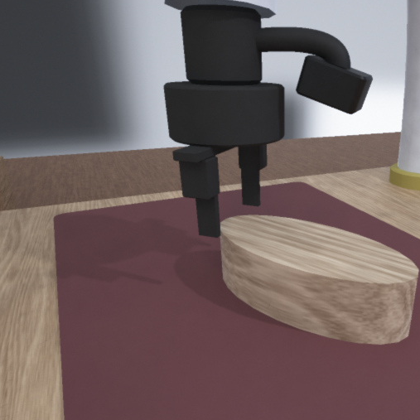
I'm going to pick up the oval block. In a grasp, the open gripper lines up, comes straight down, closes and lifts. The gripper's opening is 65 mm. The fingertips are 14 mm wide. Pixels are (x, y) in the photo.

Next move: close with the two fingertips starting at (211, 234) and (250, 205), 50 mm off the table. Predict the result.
The fingers miss it, and close on air.
